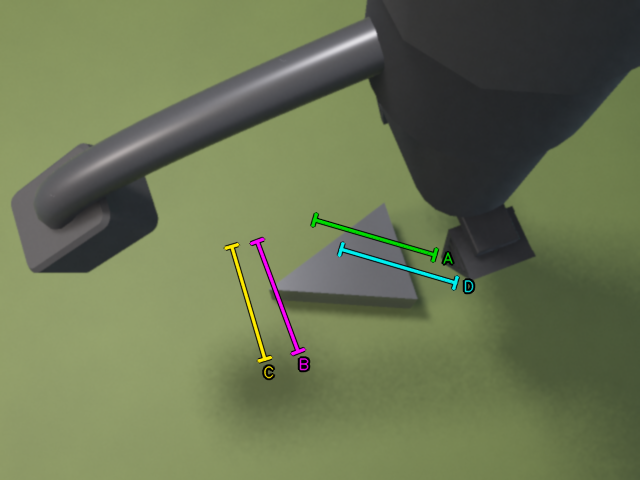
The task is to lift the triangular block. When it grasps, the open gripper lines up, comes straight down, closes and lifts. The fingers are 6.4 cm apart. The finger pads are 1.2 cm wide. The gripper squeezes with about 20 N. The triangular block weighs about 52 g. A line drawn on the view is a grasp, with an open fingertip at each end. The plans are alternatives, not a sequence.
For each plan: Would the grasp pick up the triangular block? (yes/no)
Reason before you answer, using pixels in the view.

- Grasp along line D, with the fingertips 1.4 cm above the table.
Open fingertips: (341, 249) and (455, 282)
Way in: a finger hits the triangular block at (336, 238).
Answer: no

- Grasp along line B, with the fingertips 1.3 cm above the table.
Open fingertips: (257, 241) and (298, 351)
Way in: clear.
The fingers overlap it by 1.7 cm from their tips.
Width at the pads: 0.8 cm
Once gripped, the pads press on it about 20° from head-on.
Weight: about 52 g
Center of mass: (355, 269), 4.3 cm horizontally from the middle of where it's gripped
The pads can hold that.
Answer: yes
